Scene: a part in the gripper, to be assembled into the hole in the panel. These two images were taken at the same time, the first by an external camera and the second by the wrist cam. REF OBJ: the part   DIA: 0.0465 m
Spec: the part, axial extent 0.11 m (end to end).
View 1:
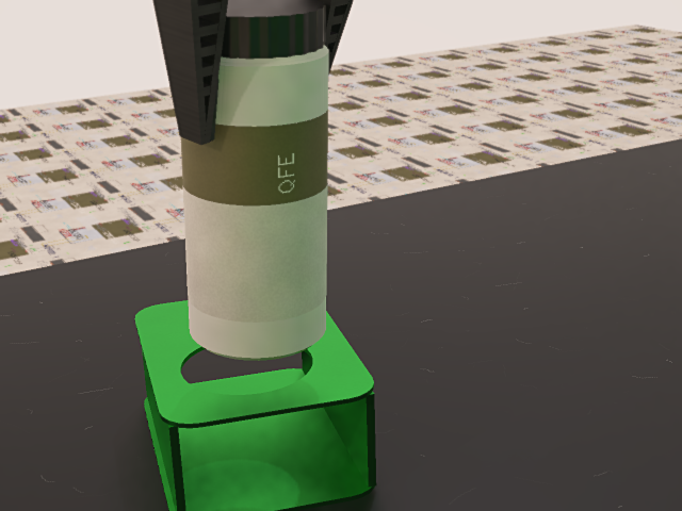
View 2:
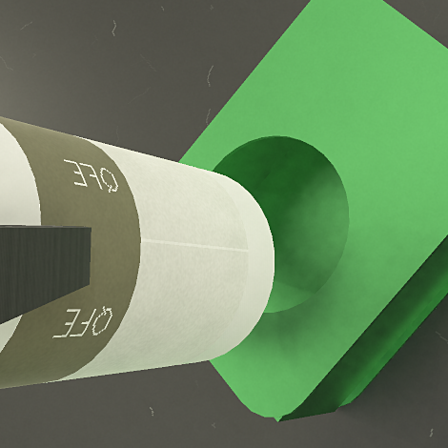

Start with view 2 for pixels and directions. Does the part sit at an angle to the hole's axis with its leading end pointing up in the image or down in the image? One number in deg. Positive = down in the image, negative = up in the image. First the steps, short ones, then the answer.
Leading end at (195, 264)
30 mm back along its center line: (120, 259)
If it were straight, that would be at (121, 251)
The difference has a component of 7.5 px down in the image
At about 4.73 px/mm, that's 7.5 / 4.73 = 1.6 mm
Its rear end leans asin(1.6 / 30) = 3° that way, so its leading end points up in the image
Answer: -3
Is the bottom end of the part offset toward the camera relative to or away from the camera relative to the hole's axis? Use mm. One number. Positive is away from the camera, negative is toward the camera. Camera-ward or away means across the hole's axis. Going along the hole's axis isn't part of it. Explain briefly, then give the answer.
View 2: leading end at (195, 264), hole at (267, 221)
View 1: leading end at (258, 331), hole at (246, 363)
Let g be the gap along the axis, d the offset away from view 2's camera, and s the offset downward in view 2
s ≈ 14.6 mm
In view 2 it looks 14.2 mm out along the axis: 0.48 g + 0.87 d - 0.06 s = 14.2
In view 1 it looks 10.7 mm out along the axis: 0.9 g - 0.29 d - 0.34 s = 10.7
Solving: g = 19.5 mm, d = 6.6 mm
Answer: 6.6
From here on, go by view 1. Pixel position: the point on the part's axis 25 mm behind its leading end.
(257, 264)
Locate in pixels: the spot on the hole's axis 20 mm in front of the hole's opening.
(243, 312)
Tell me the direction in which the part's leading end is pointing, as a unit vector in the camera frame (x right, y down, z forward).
[-0.01, 0.92, 0.38]
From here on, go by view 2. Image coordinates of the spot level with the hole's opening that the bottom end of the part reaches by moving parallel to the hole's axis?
(234, 270)
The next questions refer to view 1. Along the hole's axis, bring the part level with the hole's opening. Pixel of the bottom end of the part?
(261, 381)
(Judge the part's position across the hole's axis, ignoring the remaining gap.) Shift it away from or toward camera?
Away
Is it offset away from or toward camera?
Toward
